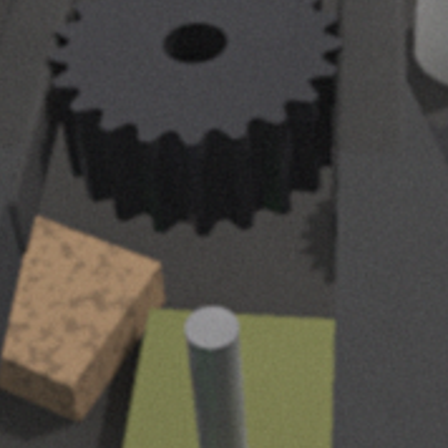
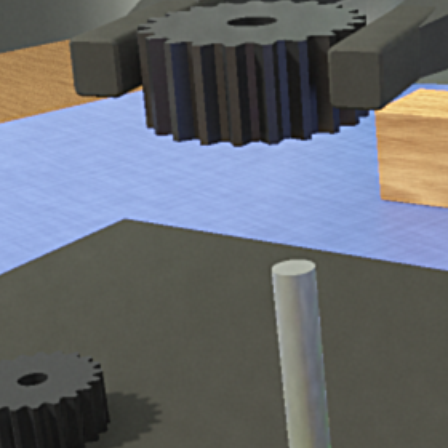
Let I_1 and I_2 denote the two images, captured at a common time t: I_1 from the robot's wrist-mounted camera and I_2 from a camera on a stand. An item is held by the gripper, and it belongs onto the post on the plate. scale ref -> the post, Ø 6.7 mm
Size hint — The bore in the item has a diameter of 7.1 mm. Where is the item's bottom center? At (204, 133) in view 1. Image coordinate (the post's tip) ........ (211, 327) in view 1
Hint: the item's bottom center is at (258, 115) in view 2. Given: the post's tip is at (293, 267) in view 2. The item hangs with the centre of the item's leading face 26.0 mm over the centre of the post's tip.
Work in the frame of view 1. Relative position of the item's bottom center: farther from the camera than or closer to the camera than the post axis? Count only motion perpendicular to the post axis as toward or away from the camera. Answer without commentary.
Farther
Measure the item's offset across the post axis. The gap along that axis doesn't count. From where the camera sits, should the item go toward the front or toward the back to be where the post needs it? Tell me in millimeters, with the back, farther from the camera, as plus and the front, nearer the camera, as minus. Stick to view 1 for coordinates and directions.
-7 mm
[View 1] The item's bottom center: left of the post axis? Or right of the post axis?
Right
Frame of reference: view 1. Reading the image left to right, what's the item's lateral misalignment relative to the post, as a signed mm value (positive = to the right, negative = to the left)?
+1 mm
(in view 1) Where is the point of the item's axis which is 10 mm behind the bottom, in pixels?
(197, 66)
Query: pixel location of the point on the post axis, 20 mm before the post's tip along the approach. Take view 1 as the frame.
(202, 216)
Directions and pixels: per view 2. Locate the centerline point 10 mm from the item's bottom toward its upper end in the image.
(253, 45)
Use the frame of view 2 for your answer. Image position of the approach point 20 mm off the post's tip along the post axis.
(281, 141)
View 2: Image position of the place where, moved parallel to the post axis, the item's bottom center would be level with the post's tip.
(275, 285)
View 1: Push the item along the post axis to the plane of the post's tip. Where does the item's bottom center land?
(216, 282)
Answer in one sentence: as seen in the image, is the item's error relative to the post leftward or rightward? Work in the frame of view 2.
Its error is leftward.
